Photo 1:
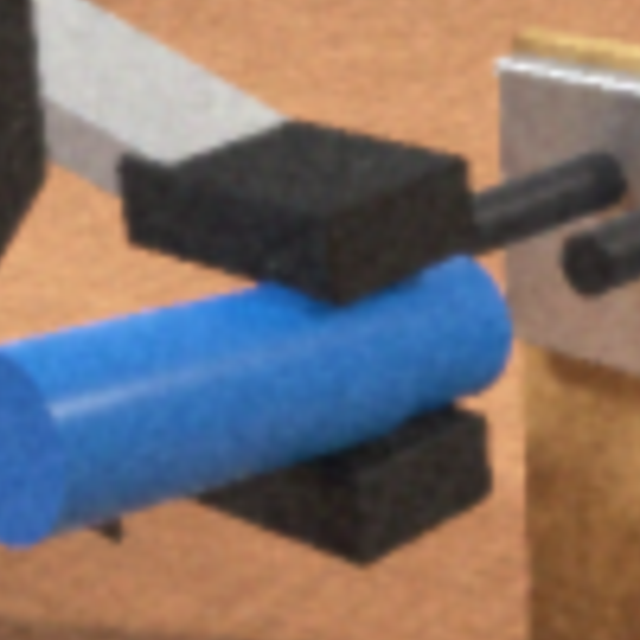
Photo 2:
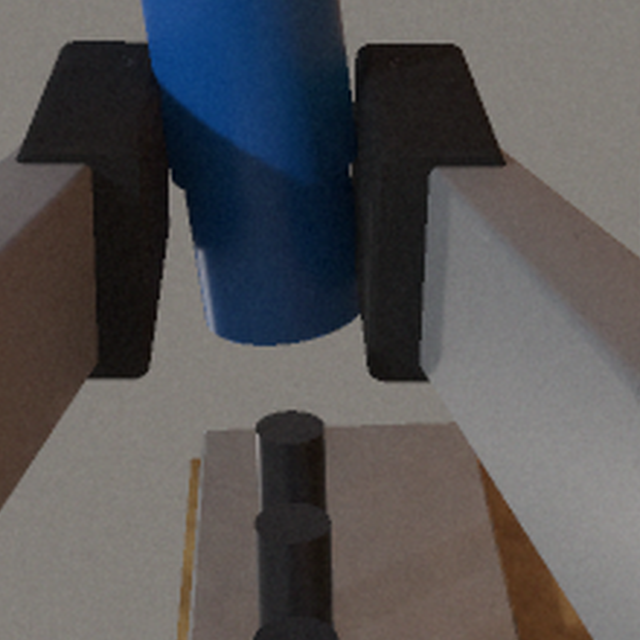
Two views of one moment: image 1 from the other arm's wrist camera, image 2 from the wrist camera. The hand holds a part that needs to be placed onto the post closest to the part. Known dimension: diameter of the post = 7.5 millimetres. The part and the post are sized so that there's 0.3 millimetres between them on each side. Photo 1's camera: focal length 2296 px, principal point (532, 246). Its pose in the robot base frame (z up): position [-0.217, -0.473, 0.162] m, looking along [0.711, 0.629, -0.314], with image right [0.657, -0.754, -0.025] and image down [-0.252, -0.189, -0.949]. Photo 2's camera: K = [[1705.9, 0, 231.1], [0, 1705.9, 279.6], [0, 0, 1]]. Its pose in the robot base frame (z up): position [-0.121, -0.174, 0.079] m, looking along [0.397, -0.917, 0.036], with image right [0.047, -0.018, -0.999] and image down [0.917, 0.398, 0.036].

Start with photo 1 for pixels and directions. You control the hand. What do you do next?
Tilt the part's tail end 5° toward the bottom of the picture and 3° further from the camera, pivoting on its leading end. Move the part 0.8 mm toward the top of the picture and 1.0 mm further from the camera. Then slide it straight on.
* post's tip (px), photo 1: (586, 265)
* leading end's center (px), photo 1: (458, 324)
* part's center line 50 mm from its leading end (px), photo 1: (72, 429)
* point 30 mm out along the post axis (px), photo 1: (396, 341)
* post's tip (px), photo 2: (292, 522)
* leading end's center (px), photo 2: (286, 311)
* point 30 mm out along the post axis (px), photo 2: (281, 238)
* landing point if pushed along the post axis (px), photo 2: (294, 515)
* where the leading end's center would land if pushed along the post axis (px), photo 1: (595, 269)
